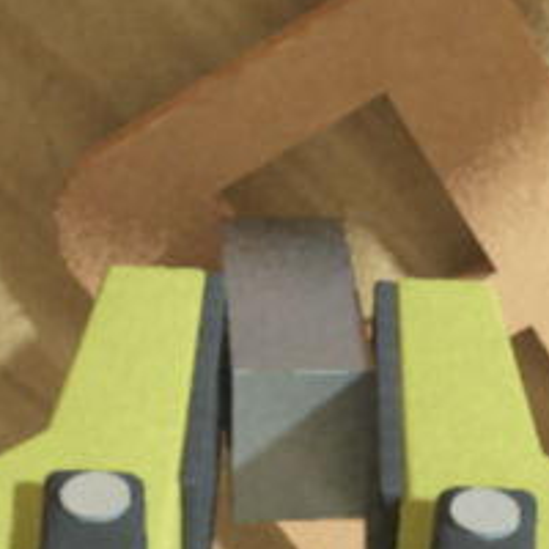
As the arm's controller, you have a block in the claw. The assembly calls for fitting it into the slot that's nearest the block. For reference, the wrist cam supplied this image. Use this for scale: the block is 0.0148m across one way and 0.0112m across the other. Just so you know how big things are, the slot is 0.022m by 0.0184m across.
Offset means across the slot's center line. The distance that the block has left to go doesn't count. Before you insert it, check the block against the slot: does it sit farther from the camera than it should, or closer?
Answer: Farther
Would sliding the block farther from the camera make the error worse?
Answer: Yes
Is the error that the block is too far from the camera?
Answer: Yes
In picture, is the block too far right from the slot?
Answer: No
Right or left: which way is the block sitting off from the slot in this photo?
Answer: left
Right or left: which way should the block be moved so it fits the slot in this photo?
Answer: right
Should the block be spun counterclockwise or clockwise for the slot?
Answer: Counterclockwise
